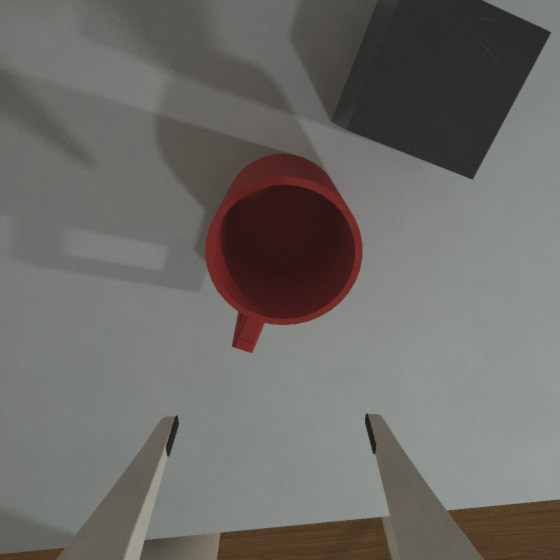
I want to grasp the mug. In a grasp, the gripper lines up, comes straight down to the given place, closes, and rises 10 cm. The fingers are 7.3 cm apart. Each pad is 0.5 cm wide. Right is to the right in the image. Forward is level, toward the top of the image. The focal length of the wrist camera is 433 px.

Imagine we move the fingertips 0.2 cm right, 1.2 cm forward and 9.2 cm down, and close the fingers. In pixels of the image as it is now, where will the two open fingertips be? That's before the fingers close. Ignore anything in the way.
[213, 293] and [340, 291]

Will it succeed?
Yes.

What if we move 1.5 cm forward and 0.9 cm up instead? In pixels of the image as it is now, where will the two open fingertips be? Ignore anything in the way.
[169, 404] and [372, 402]

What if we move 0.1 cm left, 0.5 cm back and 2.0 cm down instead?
[187, 398] and [354, 396]

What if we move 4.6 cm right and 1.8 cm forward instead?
[295, 382] and [490, 379]

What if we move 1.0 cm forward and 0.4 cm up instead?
[173, 405] and [368, 403]
